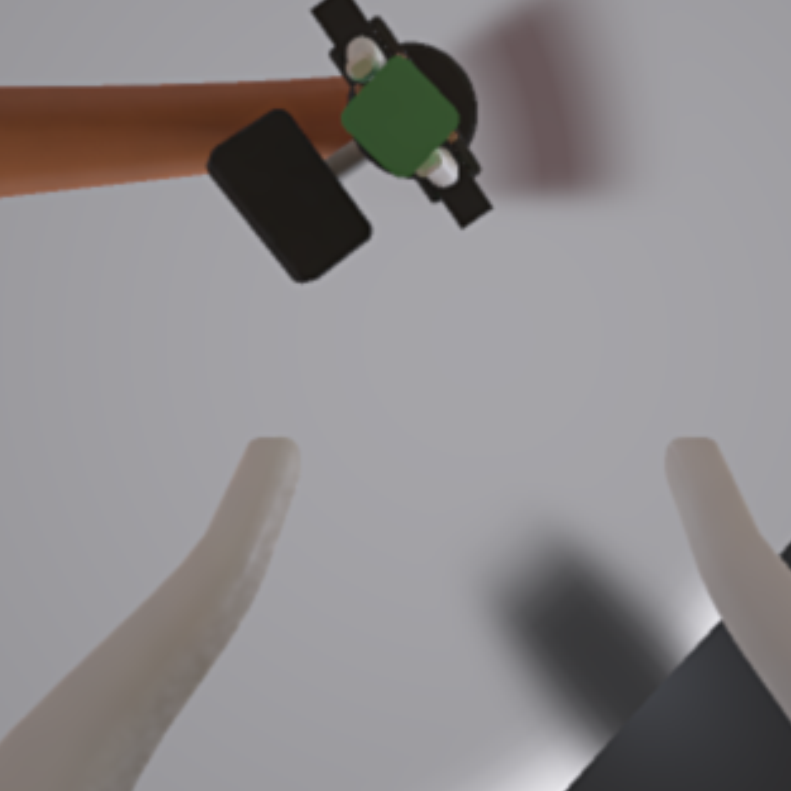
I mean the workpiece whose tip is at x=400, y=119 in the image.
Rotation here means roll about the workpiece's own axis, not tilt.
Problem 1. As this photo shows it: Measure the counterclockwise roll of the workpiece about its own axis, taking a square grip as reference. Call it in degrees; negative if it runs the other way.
11
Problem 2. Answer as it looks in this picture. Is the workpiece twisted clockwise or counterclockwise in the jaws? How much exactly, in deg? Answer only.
11° counterclockwise
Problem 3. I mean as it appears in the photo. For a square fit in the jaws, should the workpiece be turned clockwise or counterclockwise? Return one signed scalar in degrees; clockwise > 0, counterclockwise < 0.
11
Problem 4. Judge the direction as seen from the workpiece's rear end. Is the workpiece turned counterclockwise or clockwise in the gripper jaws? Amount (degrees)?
11° clockwise
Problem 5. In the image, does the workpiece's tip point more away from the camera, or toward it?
toward
